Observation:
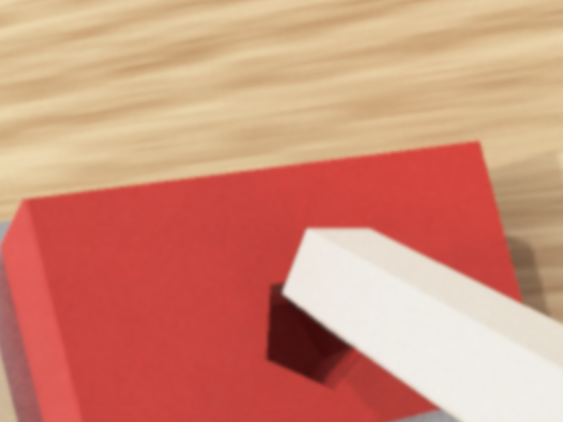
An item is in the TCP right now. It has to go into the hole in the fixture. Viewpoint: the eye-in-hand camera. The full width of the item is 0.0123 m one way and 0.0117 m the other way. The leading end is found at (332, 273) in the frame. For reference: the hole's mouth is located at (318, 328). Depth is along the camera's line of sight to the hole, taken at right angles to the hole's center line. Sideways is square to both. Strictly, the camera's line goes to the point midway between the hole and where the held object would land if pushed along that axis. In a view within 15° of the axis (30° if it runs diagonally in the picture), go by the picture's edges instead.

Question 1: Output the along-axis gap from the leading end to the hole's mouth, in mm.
5.9 mm

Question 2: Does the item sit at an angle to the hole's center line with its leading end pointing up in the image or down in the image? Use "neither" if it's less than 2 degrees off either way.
up

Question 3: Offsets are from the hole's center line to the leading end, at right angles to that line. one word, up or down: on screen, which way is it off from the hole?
up

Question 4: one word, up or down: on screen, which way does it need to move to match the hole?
down

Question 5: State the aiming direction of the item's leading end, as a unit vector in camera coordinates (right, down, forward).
[-0.50, -0.31, 0.81]

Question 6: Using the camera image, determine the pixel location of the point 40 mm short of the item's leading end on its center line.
(516, 384)

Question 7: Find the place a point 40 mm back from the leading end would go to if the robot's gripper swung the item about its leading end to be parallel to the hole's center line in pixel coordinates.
(505, 168)

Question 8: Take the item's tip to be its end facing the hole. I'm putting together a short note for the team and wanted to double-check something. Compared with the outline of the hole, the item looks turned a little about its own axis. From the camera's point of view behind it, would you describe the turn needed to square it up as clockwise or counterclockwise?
Counterclockwise

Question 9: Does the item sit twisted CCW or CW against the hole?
It sits twisted 9° CW.
